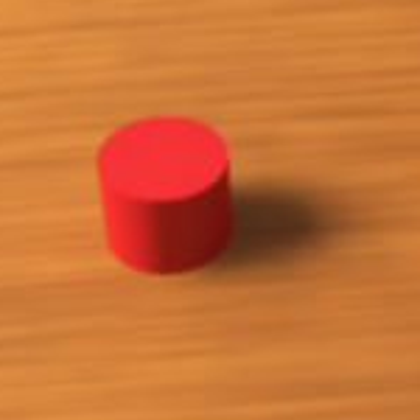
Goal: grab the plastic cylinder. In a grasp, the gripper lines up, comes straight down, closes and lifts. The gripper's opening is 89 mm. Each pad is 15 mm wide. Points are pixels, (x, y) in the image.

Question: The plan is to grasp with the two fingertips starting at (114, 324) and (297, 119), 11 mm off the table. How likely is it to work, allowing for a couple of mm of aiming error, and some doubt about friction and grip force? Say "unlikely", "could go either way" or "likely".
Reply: could go either way
